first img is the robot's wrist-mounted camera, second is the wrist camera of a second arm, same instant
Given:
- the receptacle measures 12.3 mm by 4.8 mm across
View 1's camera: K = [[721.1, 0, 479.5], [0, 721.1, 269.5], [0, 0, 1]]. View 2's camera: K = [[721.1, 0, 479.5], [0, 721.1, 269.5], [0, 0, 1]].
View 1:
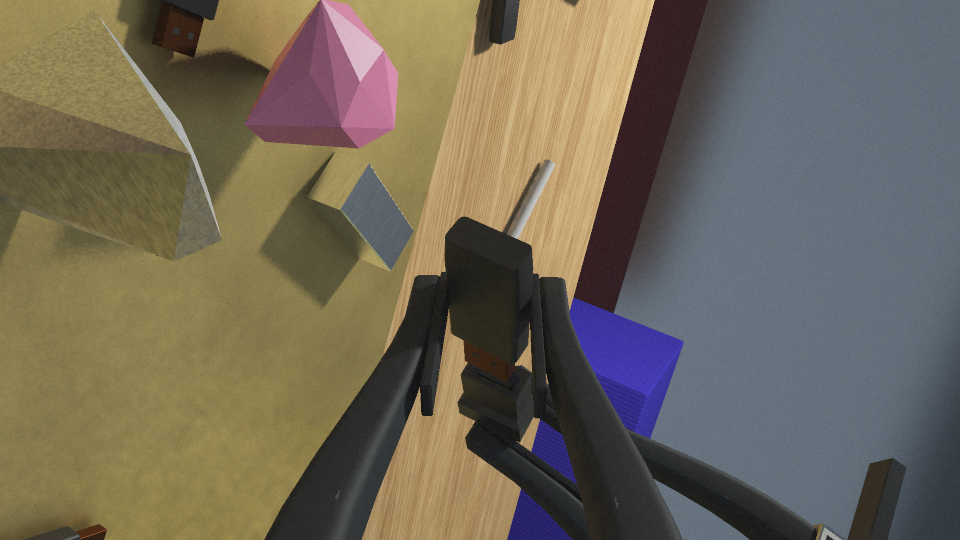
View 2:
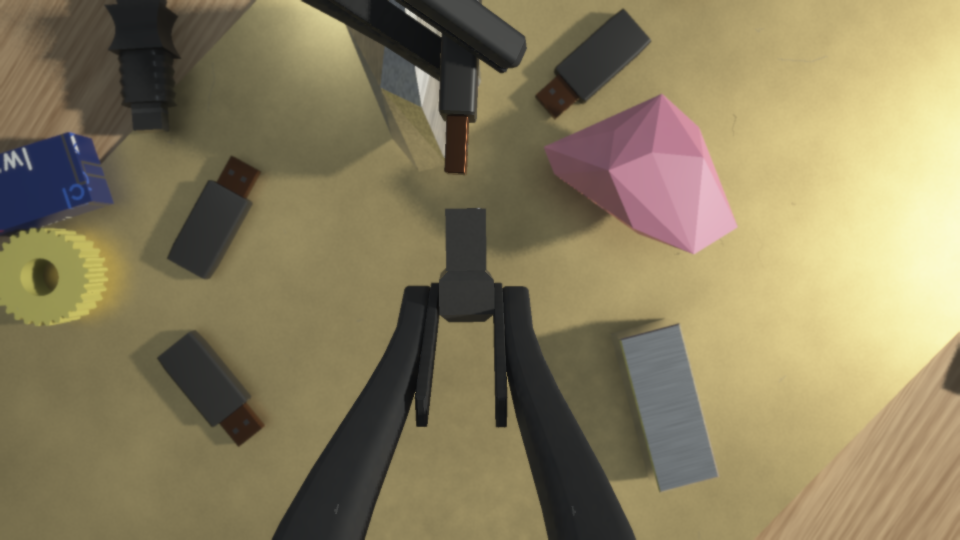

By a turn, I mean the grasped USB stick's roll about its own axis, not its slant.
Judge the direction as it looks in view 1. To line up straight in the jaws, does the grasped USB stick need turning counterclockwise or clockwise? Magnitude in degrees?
29.3 degrees counterclockwise
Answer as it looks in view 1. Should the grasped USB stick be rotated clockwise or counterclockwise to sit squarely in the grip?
counterclockwise
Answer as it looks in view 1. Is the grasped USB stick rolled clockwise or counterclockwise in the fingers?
clockwise
